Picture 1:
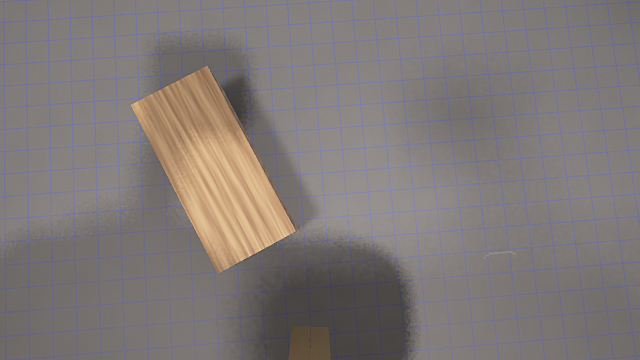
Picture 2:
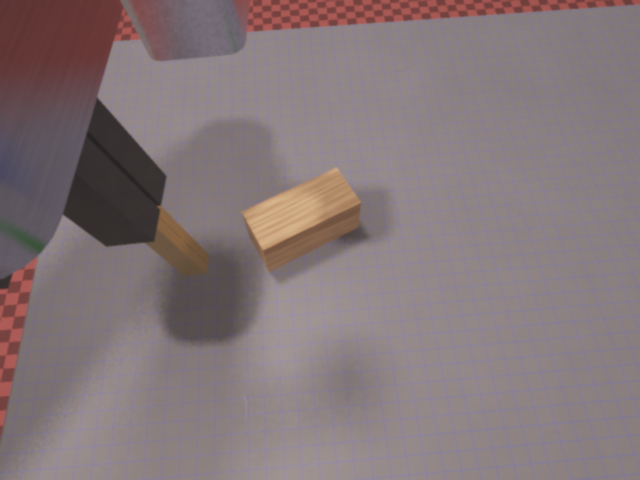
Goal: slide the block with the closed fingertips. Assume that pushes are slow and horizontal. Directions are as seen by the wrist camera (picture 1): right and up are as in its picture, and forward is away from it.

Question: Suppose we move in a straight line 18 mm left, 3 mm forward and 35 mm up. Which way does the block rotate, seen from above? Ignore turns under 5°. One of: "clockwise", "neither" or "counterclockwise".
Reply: neither

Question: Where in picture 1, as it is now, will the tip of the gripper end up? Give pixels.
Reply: (256, 236)

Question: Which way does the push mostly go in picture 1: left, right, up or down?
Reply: up

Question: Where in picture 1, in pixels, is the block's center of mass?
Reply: (221, 172)
